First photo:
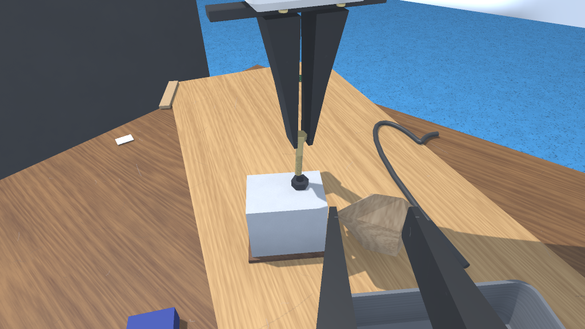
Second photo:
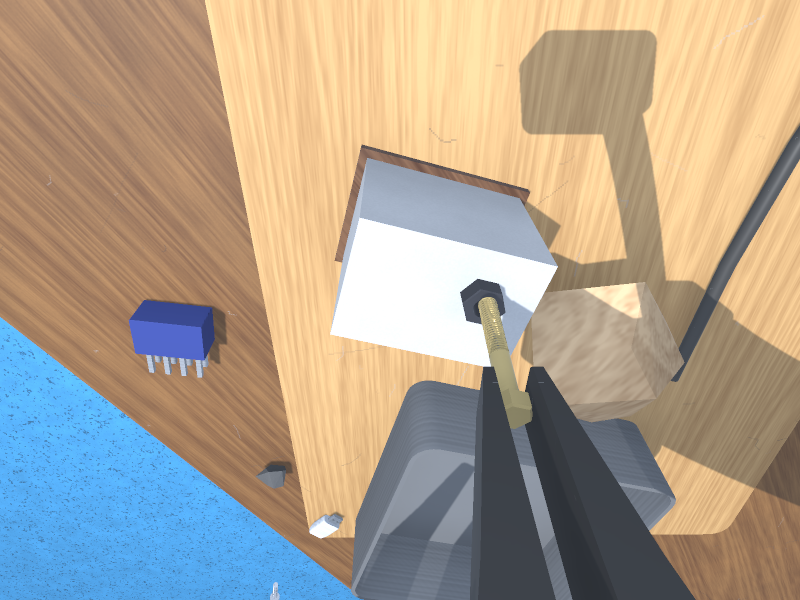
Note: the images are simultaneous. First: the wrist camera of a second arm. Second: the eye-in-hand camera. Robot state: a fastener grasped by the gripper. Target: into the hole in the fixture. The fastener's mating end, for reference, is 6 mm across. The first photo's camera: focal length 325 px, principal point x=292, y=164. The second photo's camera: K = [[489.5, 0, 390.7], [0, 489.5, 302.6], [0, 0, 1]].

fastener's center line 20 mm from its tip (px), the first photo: x=299, y=156
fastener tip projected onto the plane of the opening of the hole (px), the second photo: x=485, y=298
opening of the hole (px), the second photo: x=484, y=308
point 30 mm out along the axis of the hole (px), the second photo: x=501, y=370
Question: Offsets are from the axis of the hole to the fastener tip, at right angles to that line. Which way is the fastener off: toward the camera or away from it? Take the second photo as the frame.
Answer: Toward the camera, 3.9 mm.
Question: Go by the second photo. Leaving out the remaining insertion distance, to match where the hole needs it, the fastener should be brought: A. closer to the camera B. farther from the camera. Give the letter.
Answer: B
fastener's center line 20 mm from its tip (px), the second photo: x=497, y=348
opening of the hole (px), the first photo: x=299, y=179
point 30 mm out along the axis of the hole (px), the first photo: x=300, y=151
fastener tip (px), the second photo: x=487, y=303
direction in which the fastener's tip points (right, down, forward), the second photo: [0.00, -0.65, 0.76]
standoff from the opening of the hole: 3.2 mm
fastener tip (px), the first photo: x=298, y=173
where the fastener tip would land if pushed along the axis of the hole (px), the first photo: x=298, y=176
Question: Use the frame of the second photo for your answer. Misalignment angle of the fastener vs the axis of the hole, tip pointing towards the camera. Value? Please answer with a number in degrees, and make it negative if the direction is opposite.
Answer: +6
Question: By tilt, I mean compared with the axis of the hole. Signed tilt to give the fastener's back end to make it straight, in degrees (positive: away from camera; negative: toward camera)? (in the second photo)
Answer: -6°
